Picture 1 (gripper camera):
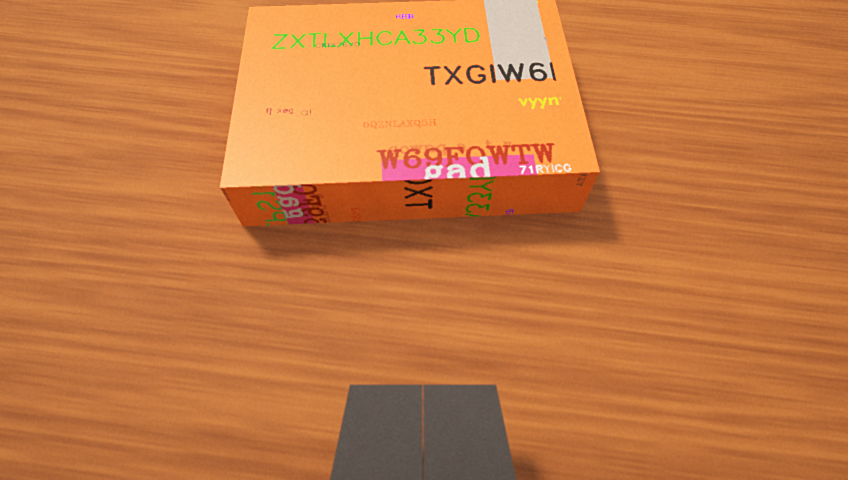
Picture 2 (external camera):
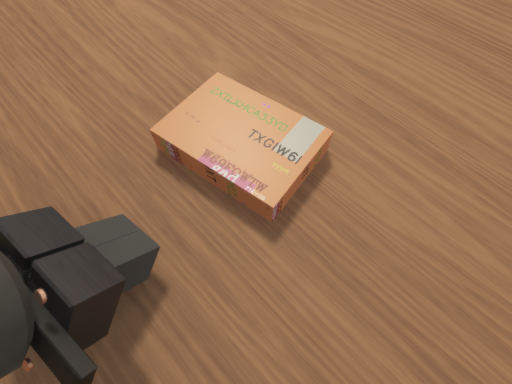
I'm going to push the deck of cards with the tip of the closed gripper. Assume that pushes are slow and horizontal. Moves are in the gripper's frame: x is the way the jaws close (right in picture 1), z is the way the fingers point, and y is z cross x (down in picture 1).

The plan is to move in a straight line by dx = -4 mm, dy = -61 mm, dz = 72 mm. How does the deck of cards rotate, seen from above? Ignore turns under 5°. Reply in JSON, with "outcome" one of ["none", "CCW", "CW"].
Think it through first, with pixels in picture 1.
The push goes from (423, 426) to (408, 82).
In picture 1, it goes mostly up.
The center of mass is at (407, 104). Projected to the push's height, it's at (407, 99).
The push's line passes through the center of mass.
Pushing up, through the center of mass, slides it with almost no turn.
Answer: {"outcome": "none"}
